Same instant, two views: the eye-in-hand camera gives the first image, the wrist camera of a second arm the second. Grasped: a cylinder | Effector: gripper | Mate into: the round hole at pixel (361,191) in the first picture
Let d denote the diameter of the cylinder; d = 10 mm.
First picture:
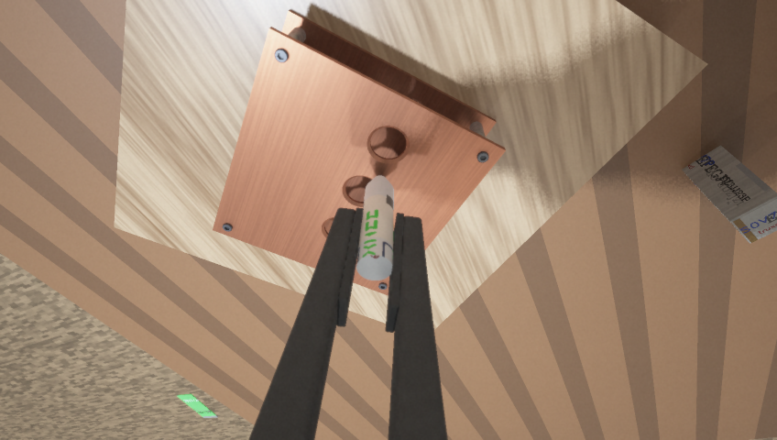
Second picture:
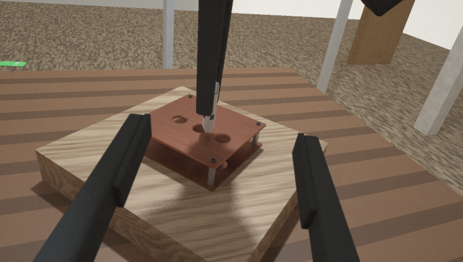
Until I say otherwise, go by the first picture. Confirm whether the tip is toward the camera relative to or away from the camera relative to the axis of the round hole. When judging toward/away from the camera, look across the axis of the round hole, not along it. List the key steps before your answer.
The first picture: tip at (380, 181), round hole at (361, 191)
The second picture: tip at (207, 130), round hole at (200, 128)
Let g be the gap along the axis, d the offset away from the first picture's camera, and s the offset to the right in the first picture
s ≈ 6.1 mm
In the first picture it looks -4.9 mm out along the axis: 0.6 g + 0.8 d - 0.03 s = -4.9
In the second picture it looks -1.7 mm out along the axis: 0.85 g + 0.15 d - 0.5 s = -1.7
Solving: g = 3.0 mm, d = -8.2 mm
So: toward
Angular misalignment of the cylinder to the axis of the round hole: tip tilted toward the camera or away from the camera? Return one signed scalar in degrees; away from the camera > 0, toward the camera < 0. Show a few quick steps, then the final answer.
If it were straight, the cylinder would be seen about 35° from end-on
It's seen about 33° from end-on
Its tail end leans 35 - 33 = 2° toward the camera, so its tip points away from the camera
So: 2
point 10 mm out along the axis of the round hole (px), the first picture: (358, 208)
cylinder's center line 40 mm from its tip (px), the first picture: (375, 260)
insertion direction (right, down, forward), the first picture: [0.06, -0.64, 0.77]
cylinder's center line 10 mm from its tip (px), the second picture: (208, 120)
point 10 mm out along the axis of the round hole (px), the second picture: (201, 118)
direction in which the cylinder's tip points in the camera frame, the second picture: [-0.13, 0.82, 0.55]
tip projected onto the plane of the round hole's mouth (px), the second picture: (207, 134)
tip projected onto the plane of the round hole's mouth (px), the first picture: (380, 176)
